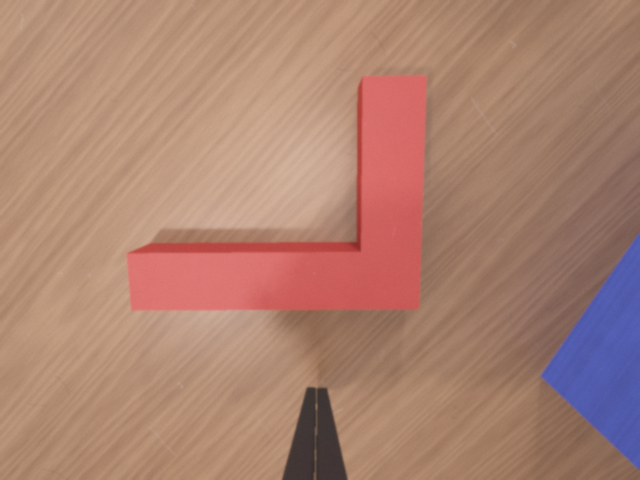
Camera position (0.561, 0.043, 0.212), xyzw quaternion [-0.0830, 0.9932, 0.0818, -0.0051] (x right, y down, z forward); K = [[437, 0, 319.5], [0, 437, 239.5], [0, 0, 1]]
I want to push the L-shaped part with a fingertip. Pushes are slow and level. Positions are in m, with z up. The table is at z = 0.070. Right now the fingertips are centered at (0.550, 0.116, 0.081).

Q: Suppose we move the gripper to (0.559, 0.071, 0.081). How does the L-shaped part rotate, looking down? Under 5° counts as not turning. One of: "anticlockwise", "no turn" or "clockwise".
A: no turn

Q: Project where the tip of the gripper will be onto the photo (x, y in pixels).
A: (312, 260)
